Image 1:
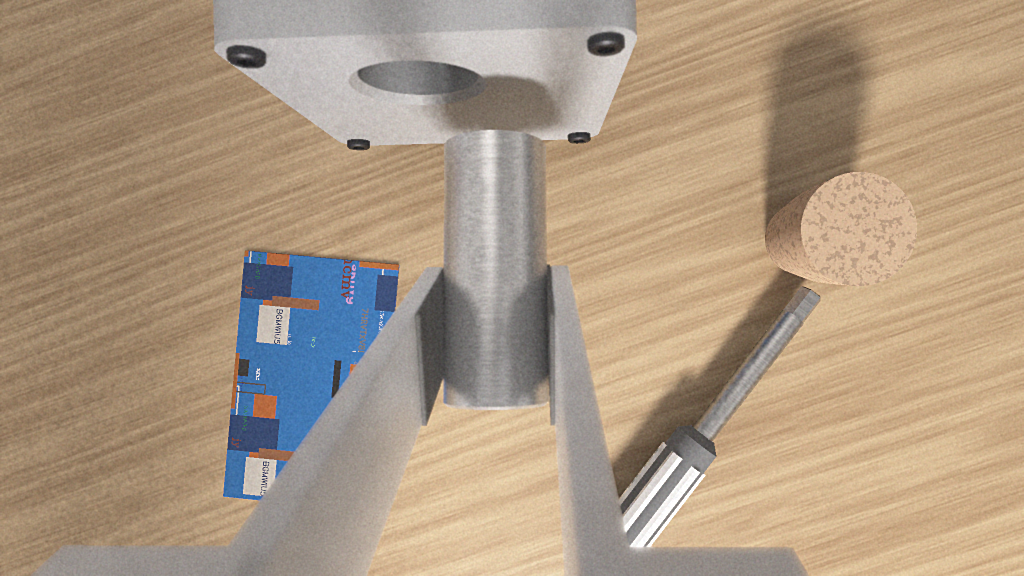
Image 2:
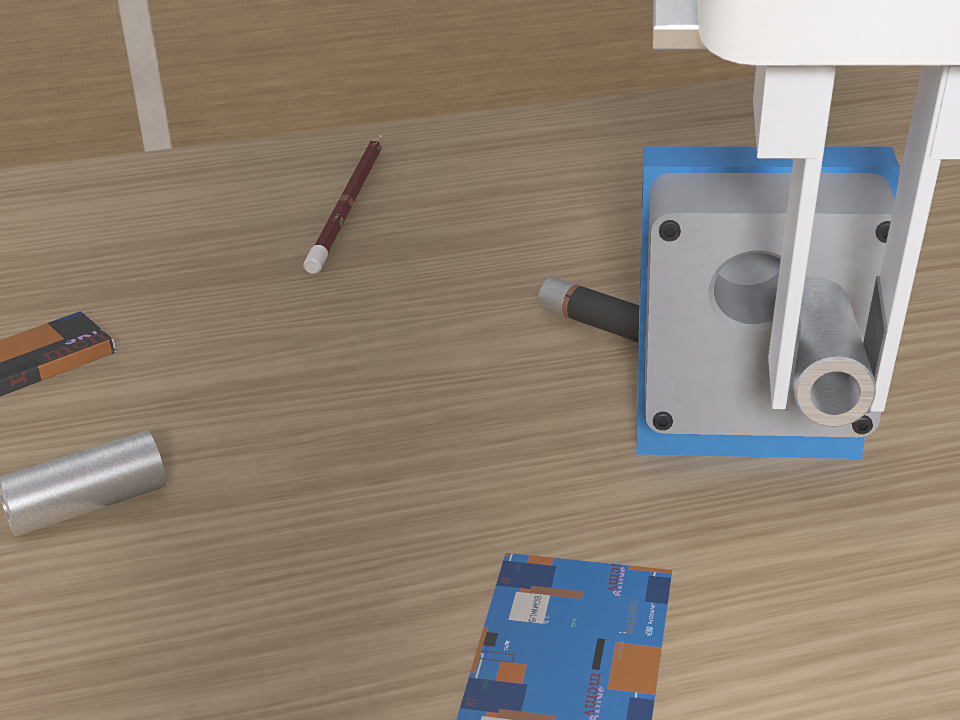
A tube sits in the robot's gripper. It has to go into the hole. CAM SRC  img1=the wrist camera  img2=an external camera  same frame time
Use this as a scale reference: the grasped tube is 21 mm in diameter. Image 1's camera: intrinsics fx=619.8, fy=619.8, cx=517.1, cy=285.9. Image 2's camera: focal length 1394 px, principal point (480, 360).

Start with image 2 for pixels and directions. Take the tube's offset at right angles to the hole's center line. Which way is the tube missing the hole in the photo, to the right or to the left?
It's missing it to the right.
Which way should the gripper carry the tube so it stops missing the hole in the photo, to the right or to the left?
It should carry it to the left.
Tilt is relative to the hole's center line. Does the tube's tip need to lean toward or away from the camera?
It needs to lean toward the camera.
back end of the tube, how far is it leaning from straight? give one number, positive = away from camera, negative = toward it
-5°
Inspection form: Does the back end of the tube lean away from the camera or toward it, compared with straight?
The back end leans 5° toward the camera.
